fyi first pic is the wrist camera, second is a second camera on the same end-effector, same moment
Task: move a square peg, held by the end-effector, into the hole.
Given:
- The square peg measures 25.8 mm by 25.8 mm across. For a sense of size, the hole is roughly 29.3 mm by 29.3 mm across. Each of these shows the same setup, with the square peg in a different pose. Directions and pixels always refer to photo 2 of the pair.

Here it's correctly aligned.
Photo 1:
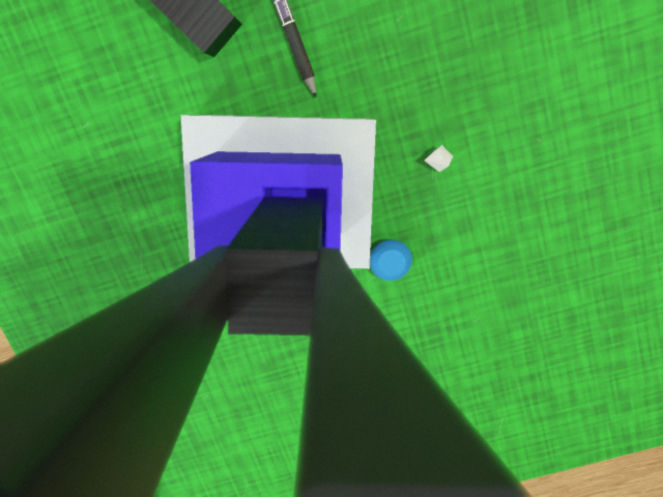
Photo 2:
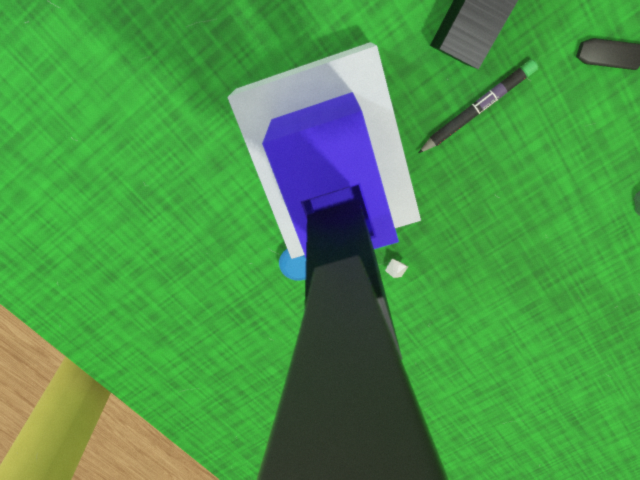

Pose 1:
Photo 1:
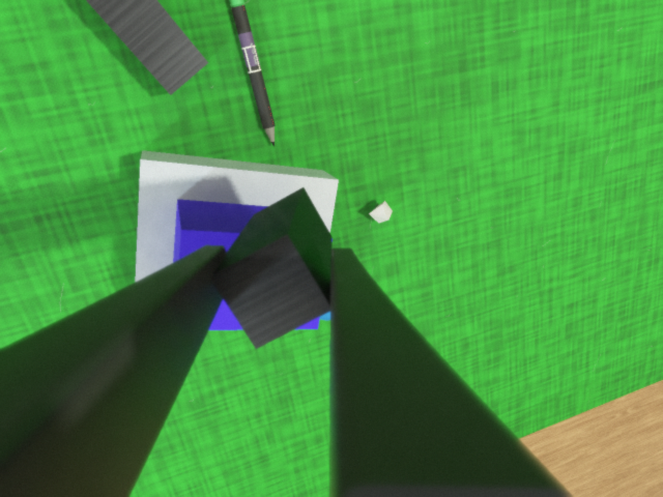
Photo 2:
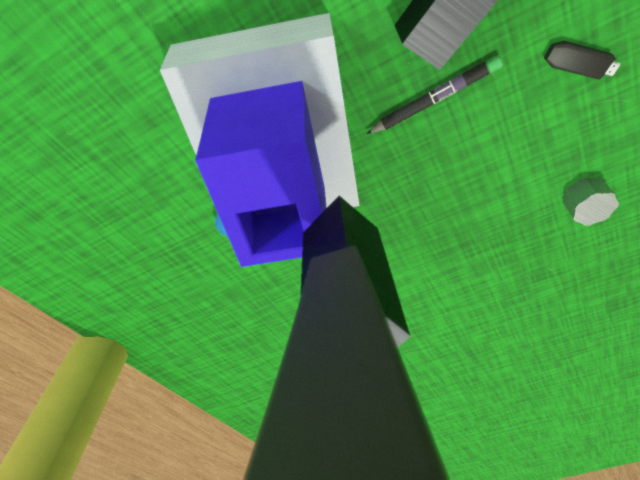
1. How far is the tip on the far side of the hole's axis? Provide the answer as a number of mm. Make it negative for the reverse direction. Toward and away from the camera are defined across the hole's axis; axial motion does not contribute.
-7
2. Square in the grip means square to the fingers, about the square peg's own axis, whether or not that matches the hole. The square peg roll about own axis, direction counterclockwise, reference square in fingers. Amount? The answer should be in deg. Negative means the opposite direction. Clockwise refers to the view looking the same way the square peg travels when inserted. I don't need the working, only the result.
30
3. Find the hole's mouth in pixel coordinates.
[273, 231]
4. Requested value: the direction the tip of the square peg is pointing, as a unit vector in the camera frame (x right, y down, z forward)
[-0.01, -0.43, 0.90]

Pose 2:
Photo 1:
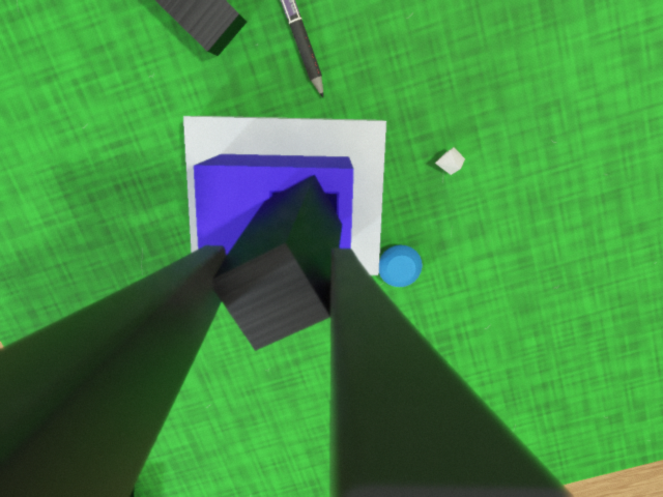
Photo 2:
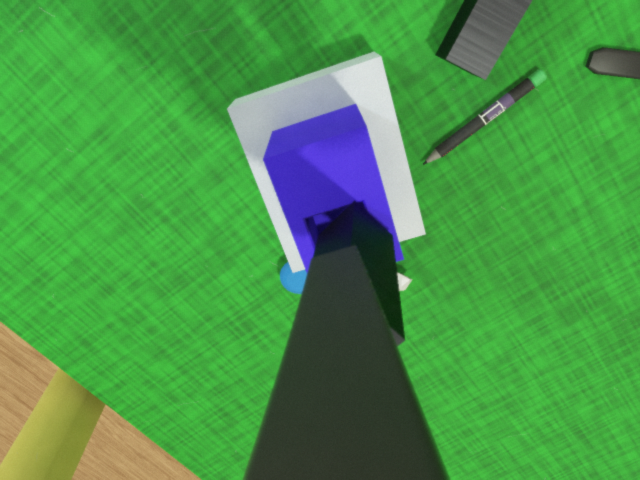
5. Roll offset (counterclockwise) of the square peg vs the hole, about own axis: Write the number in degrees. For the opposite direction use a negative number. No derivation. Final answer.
30
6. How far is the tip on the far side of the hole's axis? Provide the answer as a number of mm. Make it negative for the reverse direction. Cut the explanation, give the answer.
-1
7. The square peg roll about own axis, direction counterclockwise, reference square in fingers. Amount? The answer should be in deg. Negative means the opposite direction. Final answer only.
30
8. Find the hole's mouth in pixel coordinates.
[342, 236]
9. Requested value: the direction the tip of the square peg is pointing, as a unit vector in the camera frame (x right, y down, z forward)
[0.09, -0.40, 0.91]
